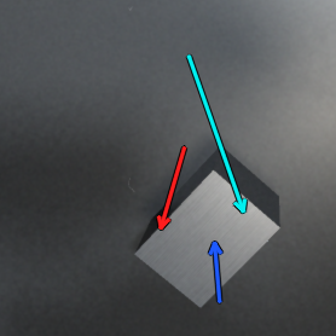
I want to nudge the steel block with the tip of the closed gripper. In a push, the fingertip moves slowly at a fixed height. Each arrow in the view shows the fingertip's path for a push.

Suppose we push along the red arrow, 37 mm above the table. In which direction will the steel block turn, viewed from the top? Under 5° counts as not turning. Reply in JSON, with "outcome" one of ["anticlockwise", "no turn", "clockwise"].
{"outcome": "anticlockwise"}

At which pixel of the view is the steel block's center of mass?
(211, 223)

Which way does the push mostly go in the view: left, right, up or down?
down

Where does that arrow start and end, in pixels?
From (184, 147) to (161, 227)
